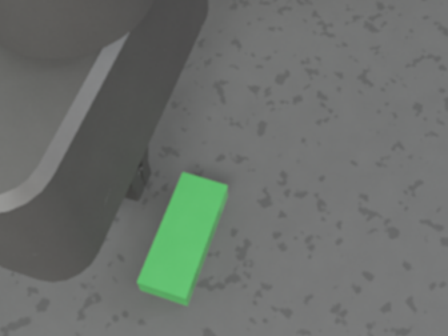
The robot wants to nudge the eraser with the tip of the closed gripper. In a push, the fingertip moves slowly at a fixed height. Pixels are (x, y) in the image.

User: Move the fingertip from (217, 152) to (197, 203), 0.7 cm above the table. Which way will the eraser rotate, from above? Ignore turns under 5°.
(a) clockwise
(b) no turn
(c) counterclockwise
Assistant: b
